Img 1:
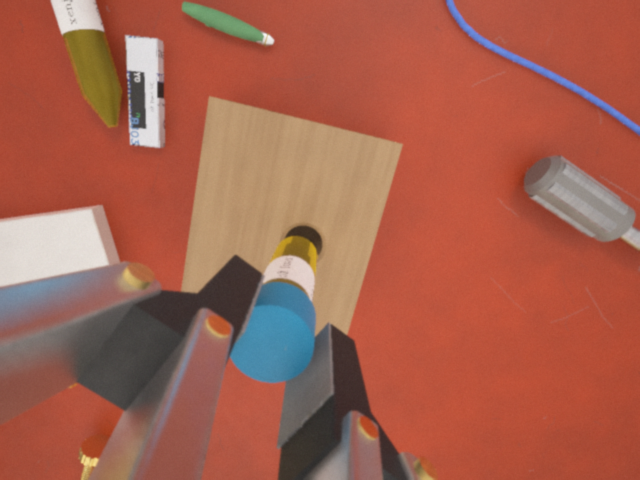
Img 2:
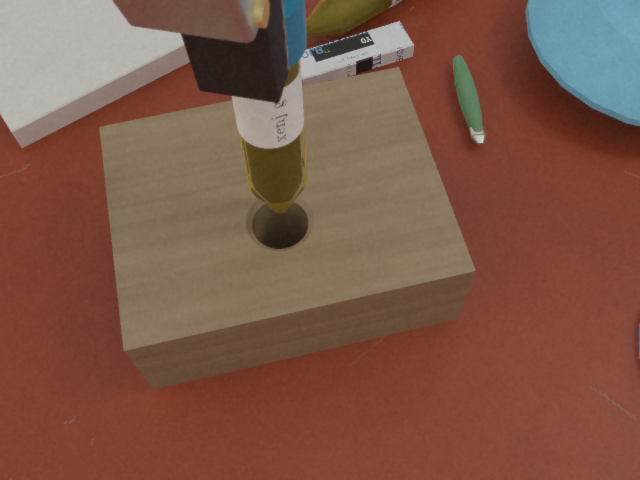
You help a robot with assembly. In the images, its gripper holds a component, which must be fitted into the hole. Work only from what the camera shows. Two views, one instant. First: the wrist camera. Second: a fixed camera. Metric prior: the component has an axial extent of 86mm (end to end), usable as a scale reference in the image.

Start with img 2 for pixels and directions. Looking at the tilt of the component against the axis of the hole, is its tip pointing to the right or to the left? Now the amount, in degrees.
Left, 1°
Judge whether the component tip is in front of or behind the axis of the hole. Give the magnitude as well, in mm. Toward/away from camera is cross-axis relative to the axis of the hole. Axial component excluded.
Behind, 1.8 mm
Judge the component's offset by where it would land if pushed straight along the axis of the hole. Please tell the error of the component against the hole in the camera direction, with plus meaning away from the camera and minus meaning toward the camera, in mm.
+1.8 mm
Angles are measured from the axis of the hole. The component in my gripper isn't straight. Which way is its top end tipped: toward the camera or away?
Away from the camera.
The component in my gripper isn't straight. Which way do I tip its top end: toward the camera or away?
Toward the camera.
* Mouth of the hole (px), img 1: [302, 245]
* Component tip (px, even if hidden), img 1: [299, 245]
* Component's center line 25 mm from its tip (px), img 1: [294, 263]
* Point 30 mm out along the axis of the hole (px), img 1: [299, 268]
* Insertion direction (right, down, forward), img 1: [0.00, -0.29, 0.96]
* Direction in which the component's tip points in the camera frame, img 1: [0.03, -0.27, 0.96]
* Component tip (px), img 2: [280, 207]
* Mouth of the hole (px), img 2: [279, 221]
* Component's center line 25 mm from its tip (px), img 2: [275, 160]
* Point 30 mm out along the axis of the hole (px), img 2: [271, 169]
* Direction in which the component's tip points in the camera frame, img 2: [0.02, 0.51, 0.86]
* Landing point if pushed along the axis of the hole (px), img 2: [281, 215]
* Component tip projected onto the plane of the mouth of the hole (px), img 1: [299, 242]
